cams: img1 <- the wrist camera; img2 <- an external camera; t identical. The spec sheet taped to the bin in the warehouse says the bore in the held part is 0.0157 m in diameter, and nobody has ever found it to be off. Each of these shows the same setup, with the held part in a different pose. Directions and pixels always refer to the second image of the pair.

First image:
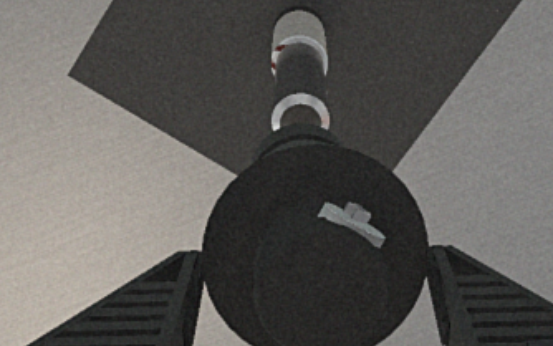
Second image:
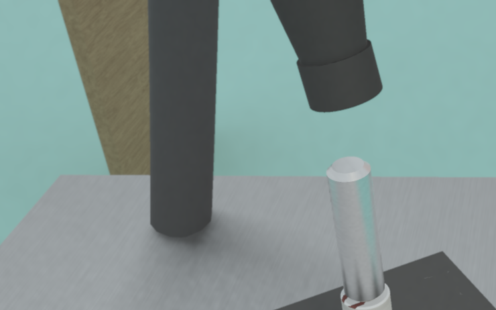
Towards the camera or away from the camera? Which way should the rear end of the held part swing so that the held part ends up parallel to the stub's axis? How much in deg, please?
Towards, 8.5°

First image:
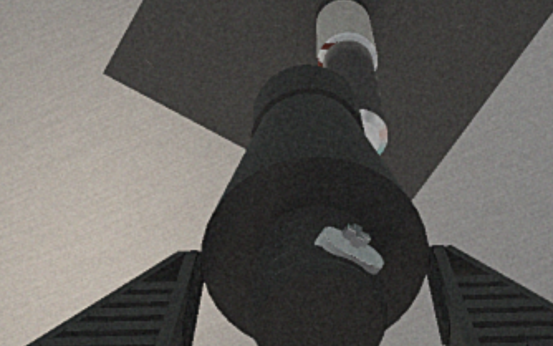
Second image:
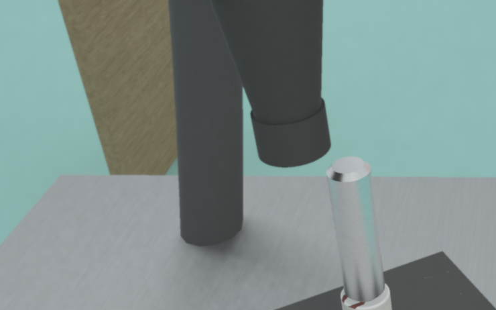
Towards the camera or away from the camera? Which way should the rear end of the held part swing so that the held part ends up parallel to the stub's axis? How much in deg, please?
Towards, 2.1°

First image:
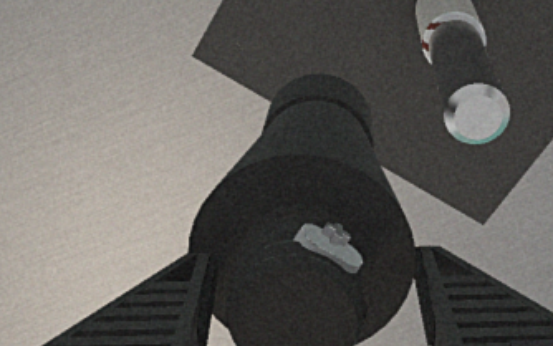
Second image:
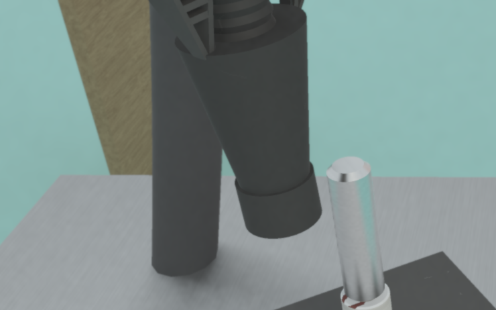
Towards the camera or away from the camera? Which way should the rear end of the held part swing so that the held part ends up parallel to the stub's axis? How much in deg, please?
Towards, 1.6°

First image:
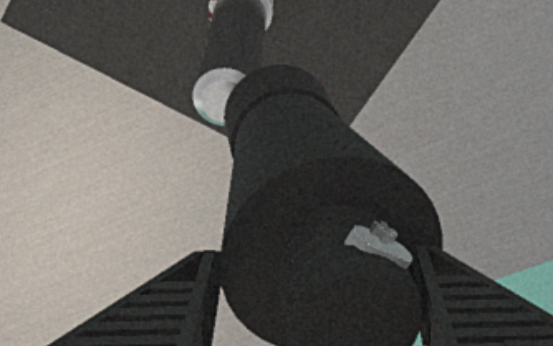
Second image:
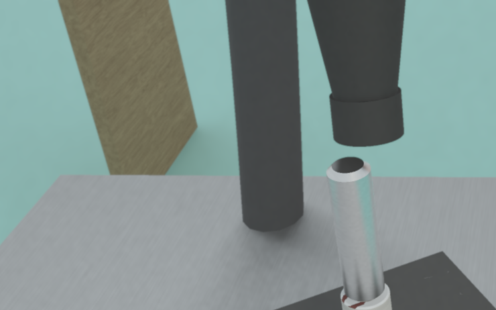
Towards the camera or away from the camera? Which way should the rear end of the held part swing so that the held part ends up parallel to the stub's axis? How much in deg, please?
Towards, 11.5°
